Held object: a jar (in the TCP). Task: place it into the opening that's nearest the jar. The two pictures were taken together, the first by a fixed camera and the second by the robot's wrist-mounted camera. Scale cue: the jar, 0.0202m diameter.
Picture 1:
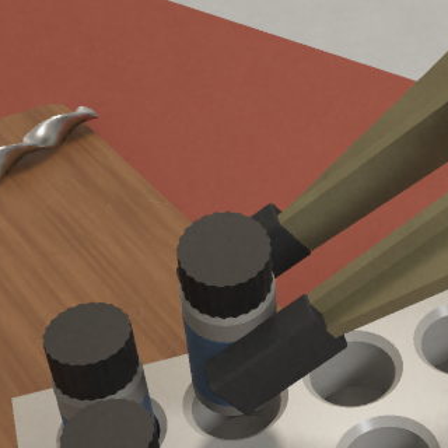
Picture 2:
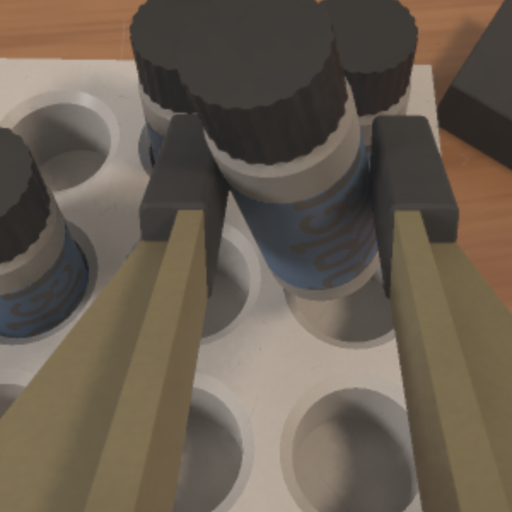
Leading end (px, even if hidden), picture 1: (236, 382)
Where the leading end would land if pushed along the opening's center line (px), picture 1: (241, 415)
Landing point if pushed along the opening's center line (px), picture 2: (323, 280)
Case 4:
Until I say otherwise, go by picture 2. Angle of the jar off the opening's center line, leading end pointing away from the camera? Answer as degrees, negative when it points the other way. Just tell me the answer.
2
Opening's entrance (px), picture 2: (353, 280)
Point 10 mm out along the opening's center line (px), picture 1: (231, 372)
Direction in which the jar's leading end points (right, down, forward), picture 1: [-0.13, 0.63, 0.77]
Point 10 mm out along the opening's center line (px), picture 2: (357, 256)
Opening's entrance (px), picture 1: (235, 399)
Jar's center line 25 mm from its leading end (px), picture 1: (231, 326)
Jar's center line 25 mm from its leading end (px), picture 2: (300, 175)
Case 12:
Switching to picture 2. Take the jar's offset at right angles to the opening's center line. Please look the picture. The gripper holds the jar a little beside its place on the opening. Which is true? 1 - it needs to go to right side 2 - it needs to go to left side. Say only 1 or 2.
1
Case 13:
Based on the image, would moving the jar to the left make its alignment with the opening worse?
Yes
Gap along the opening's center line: 12.6 mm
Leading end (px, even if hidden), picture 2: (326, 249)
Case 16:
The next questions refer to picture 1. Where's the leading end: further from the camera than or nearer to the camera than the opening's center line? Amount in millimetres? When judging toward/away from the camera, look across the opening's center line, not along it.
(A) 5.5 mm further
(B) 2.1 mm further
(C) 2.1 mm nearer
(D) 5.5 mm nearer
D
